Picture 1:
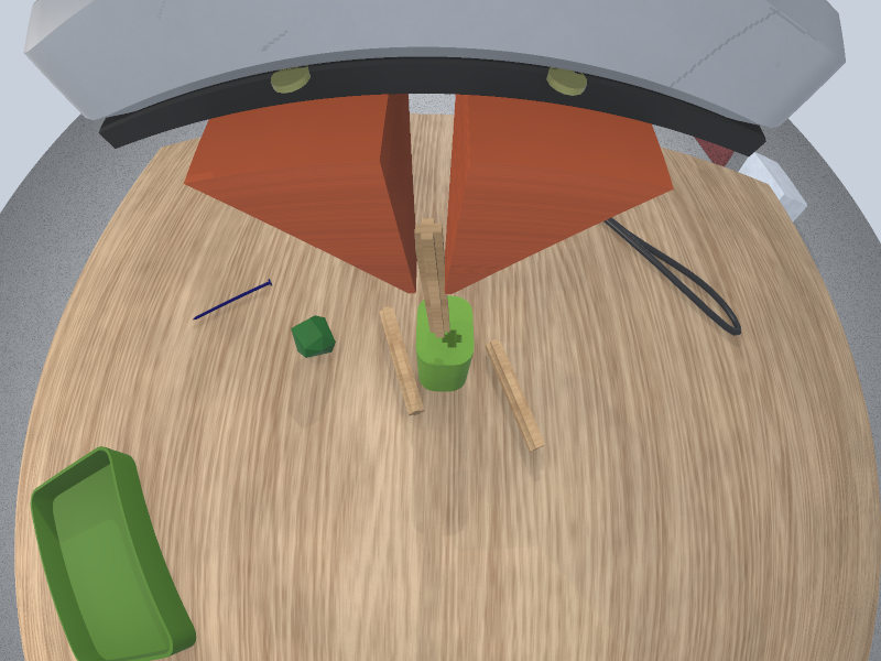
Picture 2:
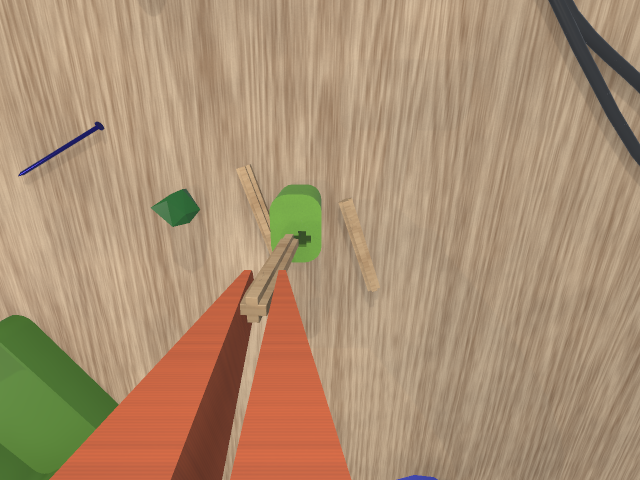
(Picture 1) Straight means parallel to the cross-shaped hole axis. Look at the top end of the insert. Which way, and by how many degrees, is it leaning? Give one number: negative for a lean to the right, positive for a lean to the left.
+5°
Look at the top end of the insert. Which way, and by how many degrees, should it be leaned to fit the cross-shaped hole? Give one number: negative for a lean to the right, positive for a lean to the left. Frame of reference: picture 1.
-5°
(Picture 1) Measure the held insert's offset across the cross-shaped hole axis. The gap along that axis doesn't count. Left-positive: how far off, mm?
6.3 mm
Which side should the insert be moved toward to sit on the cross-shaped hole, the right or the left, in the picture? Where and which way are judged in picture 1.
right
